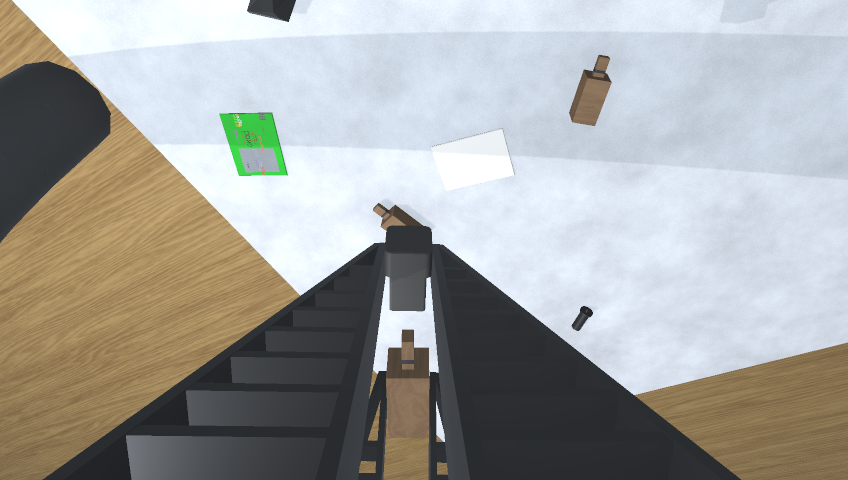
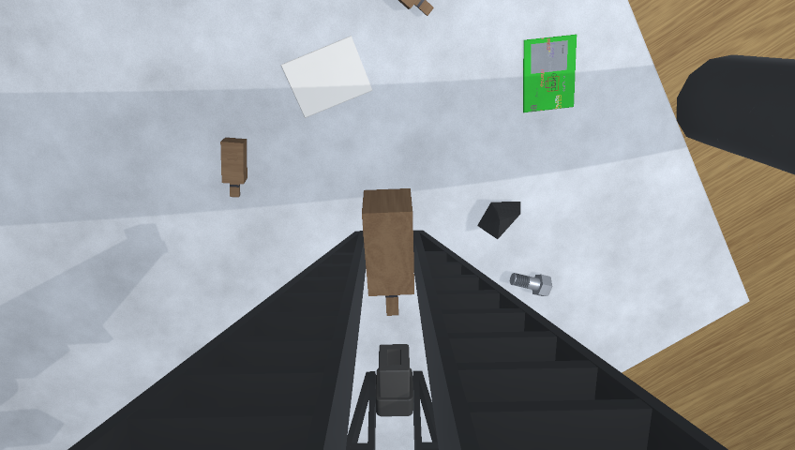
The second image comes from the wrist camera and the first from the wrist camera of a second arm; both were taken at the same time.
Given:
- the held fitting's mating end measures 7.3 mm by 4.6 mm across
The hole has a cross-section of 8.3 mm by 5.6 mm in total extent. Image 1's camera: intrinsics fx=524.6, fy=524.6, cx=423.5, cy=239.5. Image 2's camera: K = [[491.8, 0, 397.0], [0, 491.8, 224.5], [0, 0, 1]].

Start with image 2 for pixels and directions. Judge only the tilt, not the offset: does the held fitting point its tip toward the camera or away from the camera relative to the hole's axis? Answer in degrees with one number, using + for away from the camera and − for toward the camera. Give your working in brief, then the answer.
If it were straight, the held fitting would be seen about 50° from end-on
It's seen about 50° from end-on
Its back end leans 50 - 50 = 0°
Final answer: 0

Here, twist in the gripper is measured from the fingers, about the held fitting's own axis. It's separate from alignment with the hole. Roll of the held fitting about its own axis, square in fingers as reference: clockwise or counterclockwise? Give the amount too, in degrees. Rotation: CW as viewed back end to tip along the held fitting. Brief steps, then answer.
Across its tip, its midline runs from (386, 309) to (398, 309)
Square in the fingers, that would run from (386, 309) to (398, 309)
So it's rolled about 0°
Final answer: 0°

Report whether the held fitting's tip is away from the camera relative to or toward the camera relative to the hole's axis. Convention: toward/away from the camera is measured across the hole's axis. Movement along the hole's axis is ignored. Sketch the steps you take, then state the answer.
Image 2: tip at (392, 309), hole at (394, 356)
Image 1: tip at (407, 335), hole at (407, 298)
Let g be the gap along the axis, d the offset away from image 2's camera, and s the offset to the right in image 2
s ≈ -0.4 mm
In image 2 it looks 17.3 mm out along the axis: 0.7 g + 0.71 d = 17.3
In image 1 it looks 13.8 mm out along the axis: 0.8 g - 0.6 d = 13.8
Solving: g = 20.4 mm, d = 4.2 mm
Final answer: Away

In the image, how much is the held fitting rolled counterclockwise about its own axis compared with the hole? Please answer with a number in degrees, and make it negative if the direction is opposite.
1

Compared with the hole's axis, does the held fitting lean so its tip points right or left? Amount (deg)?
2° right
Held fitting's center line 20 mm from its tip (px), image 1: (408, 374)
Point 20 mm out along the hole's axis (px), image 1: (406, 342)
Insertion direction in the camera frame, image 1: [0.03, -0.86, -0.51]
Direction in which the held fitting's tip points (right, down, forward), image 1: [0.00, -0.86, -0.51]
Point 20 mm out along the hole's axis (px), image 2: (393, 317)
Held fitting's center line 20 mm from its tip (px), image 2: (390, 266)
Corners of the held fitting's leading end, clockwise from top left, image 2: (386, 303), (398, 303), (398, 315), (386, 316)
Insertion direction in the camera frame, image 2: [0.00, 0.86, 0.50]
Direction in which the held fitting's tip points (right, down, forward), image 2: [0.03, 0.86, 0.50]
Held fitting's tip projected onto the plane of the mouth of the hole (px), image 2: (393, 349)
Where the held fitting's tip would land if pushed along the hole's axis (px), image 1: (408, 291)

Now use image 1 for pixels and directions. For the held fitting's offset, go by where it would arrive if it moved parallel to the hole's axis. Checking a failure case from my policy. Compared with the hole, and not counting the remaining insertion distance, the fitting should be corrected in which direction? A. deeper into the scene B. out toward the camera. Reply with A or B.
B

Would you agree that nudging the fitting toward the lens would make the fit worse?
No
